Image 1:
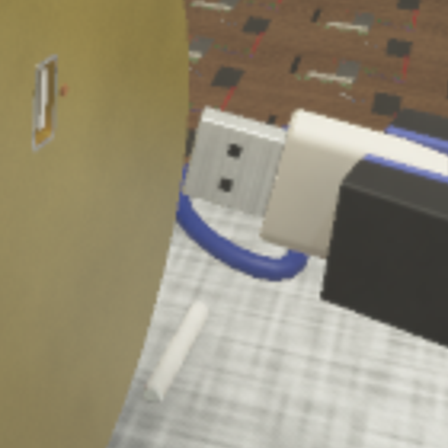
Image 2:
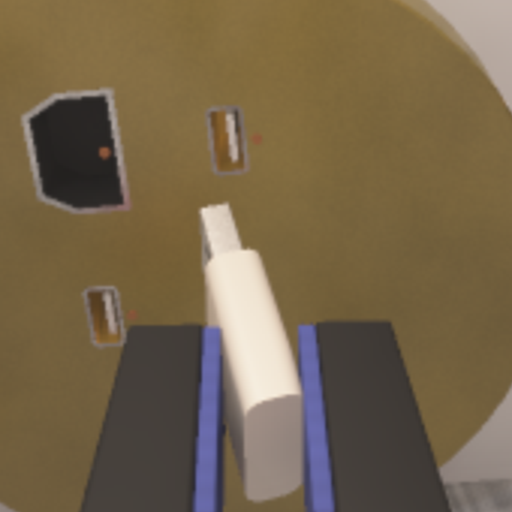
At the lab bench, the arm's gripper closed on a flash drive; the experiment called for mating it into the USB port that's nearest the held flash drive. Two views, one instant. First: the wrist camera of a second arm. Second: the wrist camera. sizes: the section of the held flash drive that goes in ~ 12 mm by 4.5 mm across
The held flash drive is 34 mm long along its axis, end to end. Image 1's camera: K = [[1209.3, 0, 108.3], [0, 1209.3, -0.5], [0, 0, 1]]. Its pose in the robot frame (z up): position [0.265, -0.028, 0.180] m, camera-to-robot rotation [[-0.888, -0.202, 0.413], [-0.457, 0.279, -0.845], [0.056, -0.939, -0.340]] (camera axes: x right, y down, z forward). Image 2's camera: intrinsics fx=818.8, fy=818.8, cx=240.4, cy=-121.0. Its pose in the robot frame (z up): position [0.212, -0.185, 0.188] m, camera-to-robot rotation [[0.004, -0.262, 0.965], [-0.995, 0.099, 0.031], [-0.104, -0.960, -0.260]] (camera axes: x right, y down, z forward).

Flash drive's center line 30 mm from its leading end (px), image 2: [267, 420]
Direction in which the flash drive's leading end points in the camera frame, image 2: [-0.24, -0.36, 0.90]

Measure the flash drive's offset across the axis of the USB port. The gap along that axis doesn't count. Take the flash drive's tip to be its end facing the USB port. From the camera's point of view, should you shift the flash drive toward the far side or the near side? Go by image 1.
The far side

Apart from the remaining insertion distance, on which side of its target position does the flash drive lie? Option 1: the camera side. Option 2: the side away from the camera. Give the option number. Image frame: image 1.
1
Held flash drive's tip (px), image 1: [193, 150]
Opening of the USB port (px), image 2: [227, 140]
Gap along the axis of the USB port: 24.8 mm
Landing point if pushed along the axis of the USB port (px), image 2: [219, 142]
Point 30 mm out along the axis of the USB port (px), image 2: [223, 256]
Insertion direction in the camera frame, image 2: [0.00, -0.26, 0.96]
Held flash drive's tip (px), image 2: [215, 234]
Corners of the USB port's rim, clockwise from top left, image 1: [37, 69], [55, 57], [52, 134], [34, 147]
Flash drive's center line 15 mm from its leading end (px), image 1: [297, 180]
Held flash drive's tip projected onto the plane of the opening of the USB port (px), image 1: [40, 107]
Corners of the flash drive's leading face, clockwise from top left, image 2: [199, 207], [228, 201], [230, 260], [202, 266]

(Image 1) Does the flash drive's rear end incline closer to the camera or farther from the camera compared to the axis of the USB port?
Farther

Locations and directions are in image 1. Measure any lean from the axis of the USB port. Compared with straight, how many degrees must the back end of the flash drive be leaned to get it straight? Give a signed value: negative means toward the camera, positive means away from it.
-16°
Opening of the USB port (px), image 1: [45, 102]

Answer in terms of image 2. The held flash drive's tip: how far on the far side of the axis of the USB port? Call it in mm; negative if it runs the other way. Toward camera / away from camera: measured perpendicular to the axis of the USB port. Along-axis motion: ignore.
0.5

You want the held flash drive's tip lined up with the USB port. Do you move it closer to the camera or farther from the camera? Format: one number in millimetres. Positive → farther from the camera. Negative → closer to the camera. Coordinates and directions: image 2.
-0.5

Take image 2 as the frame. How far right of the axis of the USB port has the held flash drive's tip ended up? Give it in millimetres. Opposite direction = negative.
-1.4
